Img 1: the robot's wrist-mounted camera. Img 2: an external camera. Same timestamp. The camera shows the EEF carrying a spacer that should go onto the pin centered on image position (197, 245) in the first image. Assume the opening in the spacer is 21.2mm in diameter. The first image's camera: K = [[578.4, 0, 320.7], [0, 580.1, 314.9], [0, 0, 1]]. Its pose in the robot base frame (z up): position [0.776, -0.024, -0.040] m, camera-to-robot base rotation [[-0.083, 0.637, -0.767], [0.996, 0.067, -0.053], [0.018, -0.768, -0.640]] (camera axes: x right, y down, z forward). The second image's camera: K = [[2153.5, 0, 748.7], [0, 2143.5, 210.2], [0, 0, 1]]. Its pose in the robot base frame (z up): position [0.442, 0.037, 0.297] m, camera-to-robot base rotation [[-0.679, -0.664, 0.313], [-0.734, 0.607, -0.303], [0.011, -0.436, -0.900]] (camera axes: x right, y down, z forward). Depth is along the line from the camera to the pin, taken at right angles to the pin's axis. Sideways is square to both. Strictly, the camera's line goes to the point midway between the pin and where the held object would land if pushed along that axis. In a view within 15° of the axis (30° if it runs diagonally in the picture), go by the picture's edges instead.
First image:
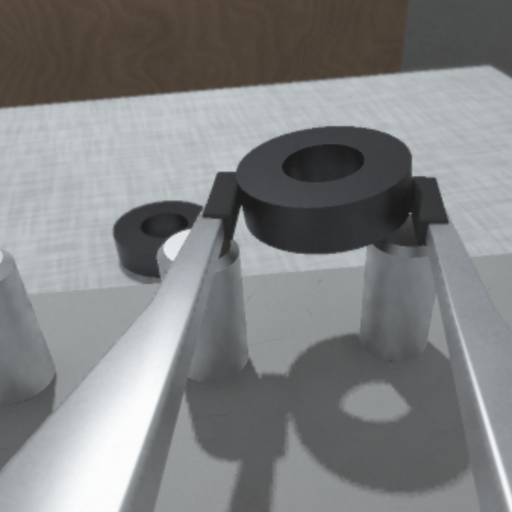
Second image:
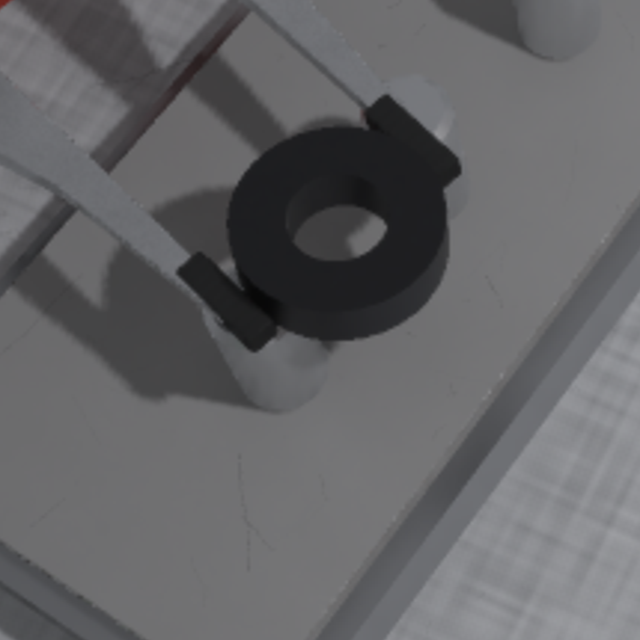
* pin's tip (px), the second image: x=405, y=111
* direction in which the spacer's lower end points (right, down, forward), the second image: [-0.08, 0.51, 0.85]
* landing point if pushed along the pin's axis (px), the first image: x=327, y=215
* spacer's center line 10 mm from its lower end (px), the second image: x=338, y=224

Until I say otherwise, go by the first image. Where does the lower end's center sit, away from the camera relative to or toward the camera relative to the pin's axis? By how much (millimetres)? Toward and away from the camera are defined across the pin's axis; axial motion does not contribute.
12.3 mm away

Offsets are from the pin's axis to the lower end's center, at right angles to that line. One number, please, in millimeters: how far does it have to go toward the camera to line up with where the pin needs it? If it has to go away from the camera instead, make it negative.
+12.3 mm
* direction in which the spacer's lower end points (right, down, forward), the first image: [0.09, 0.76, 0.65]
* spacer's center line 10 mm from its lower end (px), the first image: x=324, y=173
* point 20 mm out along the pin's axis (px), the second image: x=393, y=66
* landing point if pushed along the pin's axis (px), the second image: x=344, y=253

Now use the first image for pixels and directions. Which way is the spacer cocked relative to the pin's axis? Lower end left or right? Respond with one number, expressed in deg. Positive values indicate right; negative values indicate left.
+6
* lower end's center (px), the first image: x=327, y=207
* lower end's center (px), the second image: x=342, y=248
